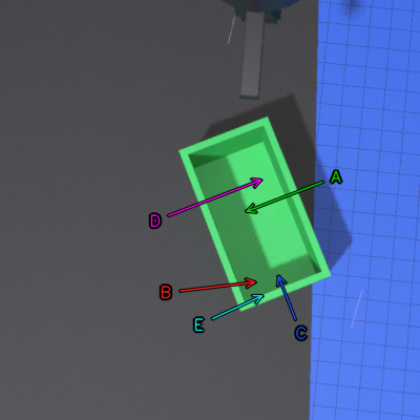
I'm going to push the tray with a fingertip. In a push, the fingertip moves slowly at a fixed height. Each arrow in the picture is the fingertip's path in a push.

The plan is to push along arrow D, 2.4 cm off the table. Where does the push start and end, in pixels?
From [168, 215] to [260, 180]

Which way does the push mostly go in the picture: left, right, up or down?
right

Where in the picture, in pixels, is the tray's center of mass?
[254, 218]

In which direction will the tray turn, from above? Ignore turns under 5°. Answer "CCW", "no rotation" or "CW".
CW
